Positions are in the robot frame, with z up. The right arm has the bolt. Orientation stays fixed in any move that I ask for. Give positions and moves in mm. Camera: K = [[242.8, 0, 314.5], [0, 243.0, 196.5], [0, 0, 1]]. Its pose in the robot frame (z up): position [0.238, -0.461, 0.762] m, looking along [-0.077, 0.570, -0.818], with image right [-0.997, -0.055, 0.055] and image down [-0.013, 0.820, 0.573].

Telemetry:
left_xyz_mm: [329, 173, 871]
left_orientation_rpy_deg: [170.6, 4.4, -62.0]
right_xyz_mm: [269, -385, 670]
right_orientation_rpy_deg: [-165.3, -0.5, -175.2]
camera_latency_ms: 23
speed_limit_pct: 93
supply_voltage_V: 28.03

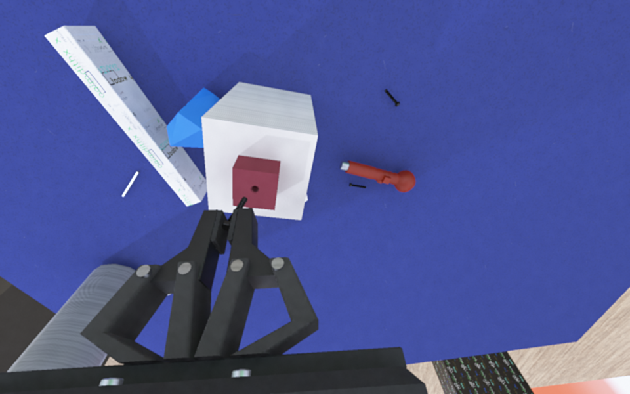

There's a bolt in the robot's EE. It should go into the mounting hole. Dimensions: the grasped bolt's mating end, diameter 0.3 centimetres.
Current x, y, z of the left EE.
[329, 173, 871]

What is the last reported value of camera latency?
23 ms

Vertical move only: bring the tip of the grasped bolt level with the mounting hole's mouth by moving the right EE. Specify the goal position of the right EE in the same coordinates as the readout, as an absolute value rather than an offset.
[269, -385, 647]
